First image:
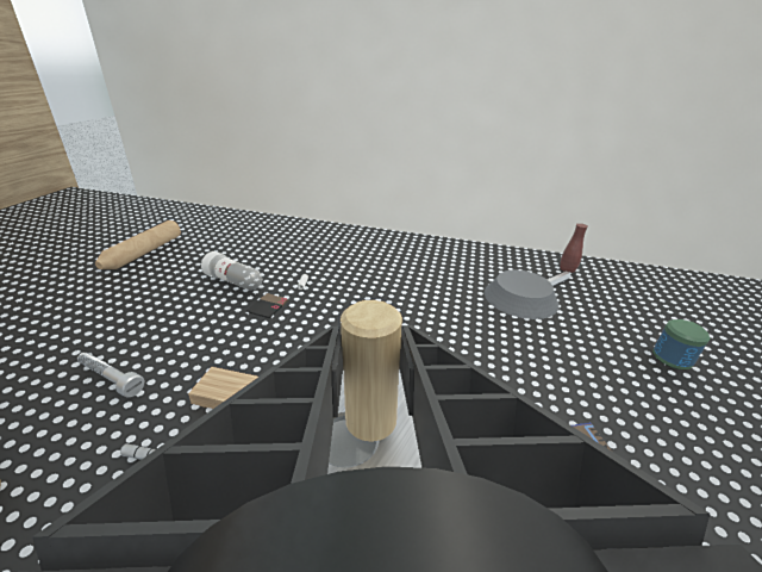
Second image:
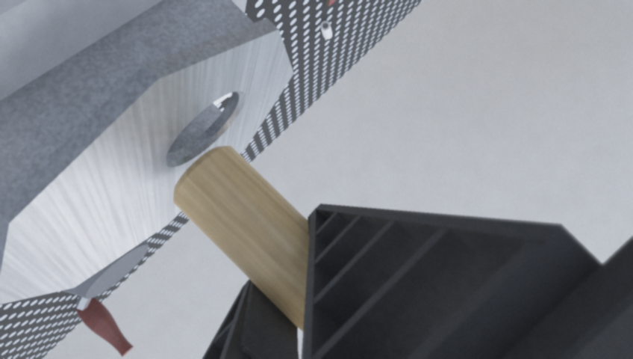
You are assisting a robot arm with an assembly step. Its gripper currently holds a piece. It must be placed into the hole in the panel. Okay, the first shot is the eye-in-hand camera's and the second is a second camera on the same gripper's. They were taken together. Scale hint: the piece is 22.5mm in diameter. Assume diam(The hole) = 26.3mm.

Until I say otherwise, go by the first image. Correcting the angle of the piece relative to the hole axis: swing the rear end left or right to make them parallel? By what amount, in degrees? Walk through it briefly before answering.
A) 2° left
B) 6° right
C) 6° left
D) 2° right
Tip at (371, 422)
50 mm back along its center line: (371, 333)
If it were straight, that would be at (375, 333)
The difference has a component of 3.9 px left
At about 2.65 px/mm, that's 3.9 / 2.65 = 1.5 mm
Its rear end leans asin(1.5 / 50) = 2° that way, so its tip points right
=> D
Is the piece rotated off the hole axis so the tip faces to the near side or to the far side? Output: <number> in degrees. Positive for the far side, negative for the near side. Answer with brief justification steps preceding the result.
If it were straight, the piece would be seen about 40° from end-on
It's seen about 40° from end-on
Its rear end leans 40 - 40 = 0°
=> 0
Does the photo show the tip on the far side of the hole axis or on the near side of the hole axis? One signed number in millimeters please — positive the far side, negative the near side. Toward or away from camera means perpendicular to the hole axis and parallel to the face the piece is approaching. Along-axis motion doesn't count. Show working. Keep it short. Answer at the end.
The first image: tip at (371, 422), hole at (346, 437)
The second image: tip at (198, 170), hole at (206, 129)
Let g be the gap along the axis, d the offset away from the first image's camera, and s the offset to the right in the first image
s ≈ 10.7 mm
In the first image it looks 5.9 mm out along the axis: 0.61 g + 0.79 d - 0.04 s = 5.9
In the second image it looks 6.6 mm out along the axis: 0.96 g + 0.28 d + 0.07 s = 6.6
Solving: g = 4.9 mm, d = 4.3 mm
=> 4.3
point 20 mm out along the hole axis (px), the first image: (346, 406)
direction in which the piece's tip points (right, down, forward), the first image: [-0.01, 0.85, 0.52]
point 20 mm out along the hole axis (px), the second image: (257, 182)
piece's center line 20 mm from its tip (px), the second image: (248, 219)
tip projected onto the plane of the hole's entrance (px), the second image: (186, 157)
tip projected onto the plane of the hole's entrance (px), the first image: (370, 429)
